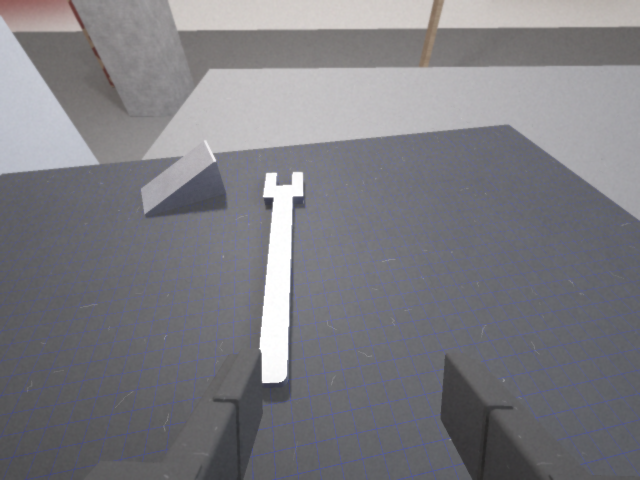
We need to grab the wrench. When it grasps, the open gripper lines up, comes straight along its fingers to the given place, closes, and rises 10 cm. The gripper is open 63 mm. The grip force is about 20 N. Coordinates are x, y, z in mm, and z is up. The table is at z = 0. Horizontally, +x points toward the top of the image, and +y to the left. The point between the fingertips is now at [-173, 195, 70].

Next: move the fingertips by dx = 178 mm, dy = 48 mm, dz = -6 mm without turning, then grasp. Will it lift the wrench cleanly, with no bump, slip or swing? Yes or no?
No

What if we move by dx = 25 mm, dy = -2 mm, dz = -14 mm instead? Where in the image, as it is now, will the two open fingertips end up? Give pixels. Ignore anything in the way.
[280, 331] and [420, 334]

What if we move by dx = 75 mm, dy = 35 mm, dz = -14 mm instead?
[223, 247] and [333, 249]

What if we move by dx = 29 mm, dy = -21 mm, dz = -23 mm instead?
[321, 332] and [453, 334]

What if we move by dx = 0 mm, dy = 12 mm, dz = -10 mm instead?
[235, 390] and [401, 394]
